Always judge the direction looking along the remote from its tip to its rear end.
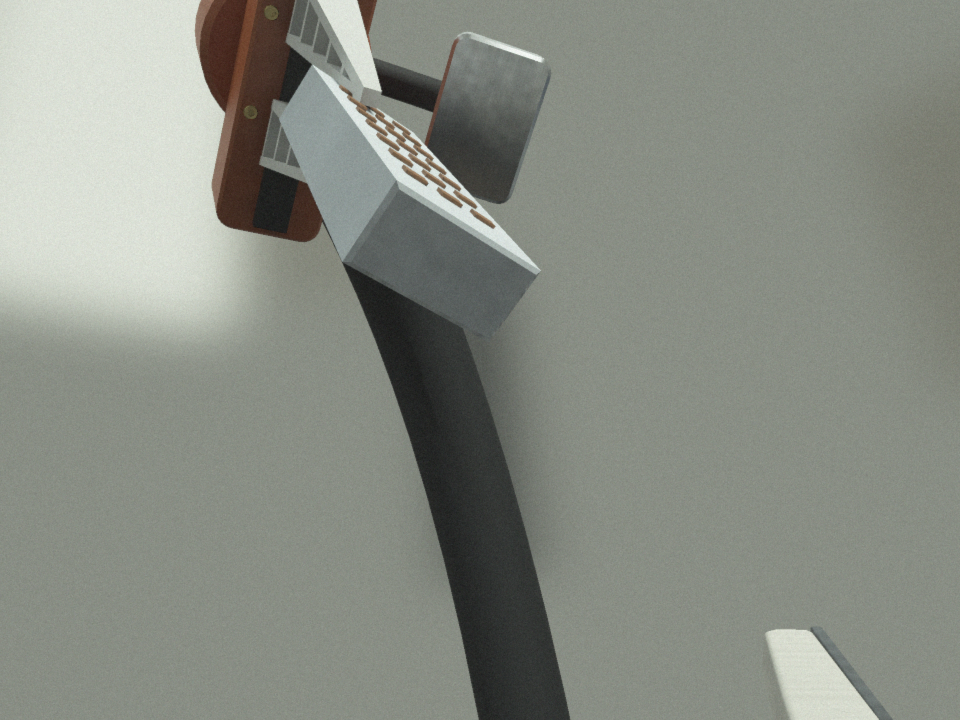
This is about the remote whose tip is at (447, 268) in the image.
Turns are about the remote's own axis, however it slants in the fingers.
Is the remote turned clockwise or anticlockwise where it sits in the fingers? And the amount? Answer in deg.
18 deg clockwise

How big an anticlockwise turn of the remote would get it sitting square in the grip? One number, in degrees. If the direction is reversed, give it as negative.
18
